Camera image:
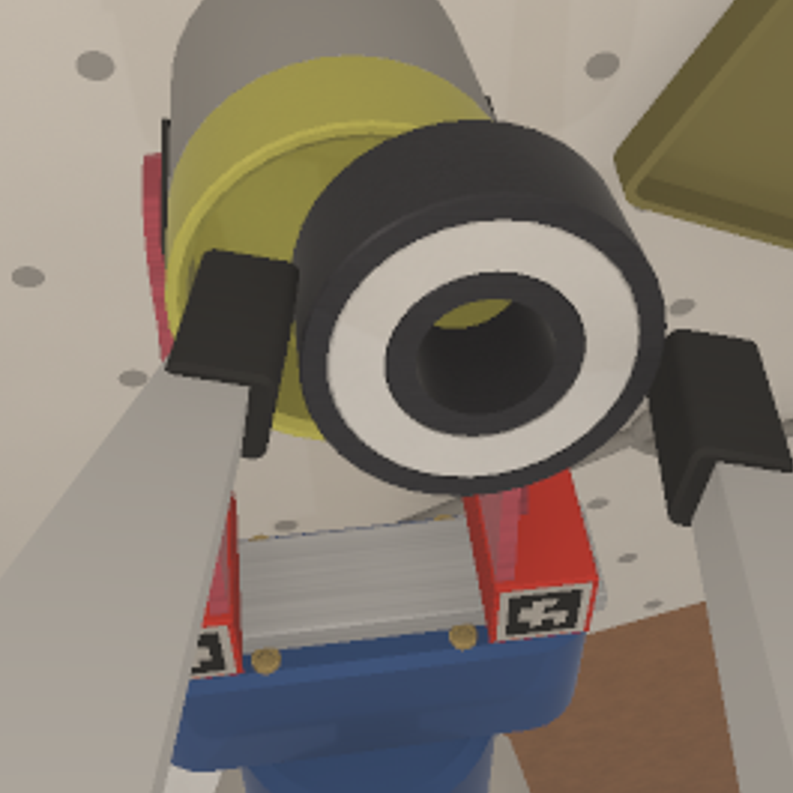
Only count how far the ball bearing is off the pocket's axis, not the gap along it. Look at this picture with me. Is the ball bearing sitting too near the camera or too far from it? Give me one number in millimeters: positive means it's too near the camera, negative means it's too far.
+0.8 mm
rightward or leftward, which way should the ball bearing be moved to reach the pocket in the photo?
leftward
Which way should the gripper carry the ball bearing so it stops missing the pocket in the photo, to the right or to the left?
It should carry it to the left.
